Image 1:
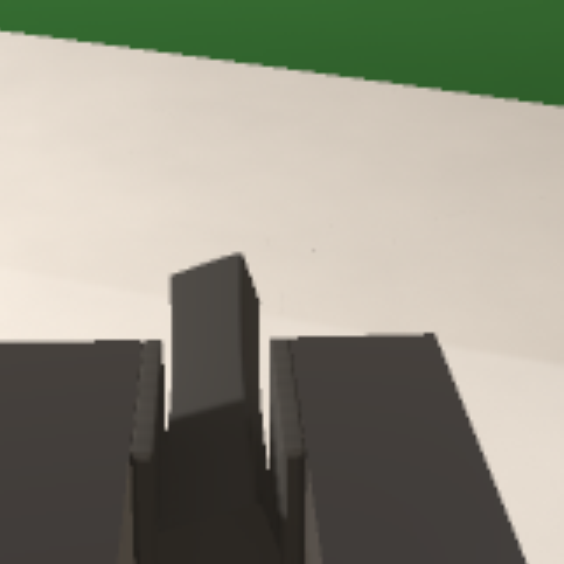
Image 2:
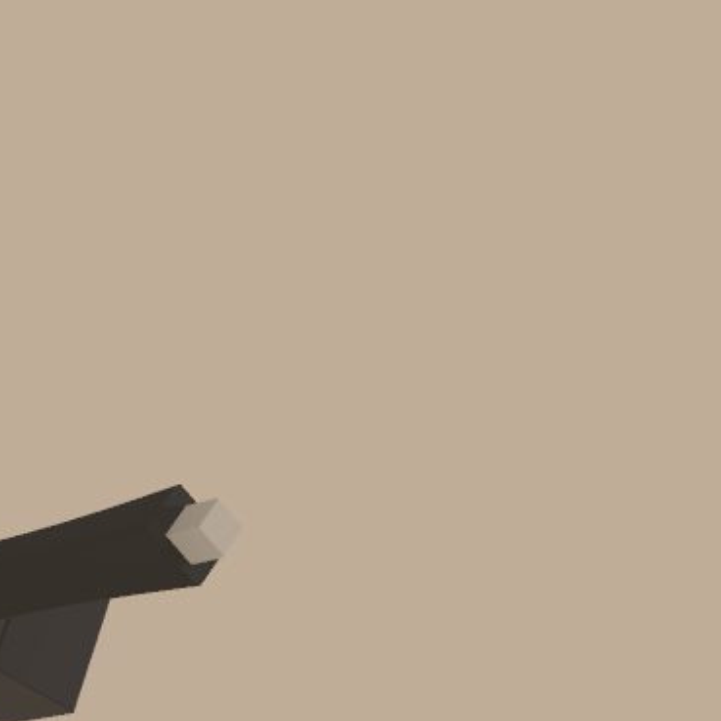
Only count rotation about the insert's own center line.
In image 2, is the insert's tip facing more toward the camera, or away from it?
Toward
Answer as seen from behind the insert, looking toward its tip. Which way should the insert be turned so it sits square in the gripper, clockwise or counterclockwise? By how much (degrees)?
18° clockwise
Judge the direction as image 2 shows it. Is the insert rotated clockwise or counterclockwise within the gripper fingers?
Clockwise
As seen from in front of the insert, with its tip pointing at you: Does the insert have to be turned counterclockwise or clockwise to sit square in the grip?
Counterclockwise
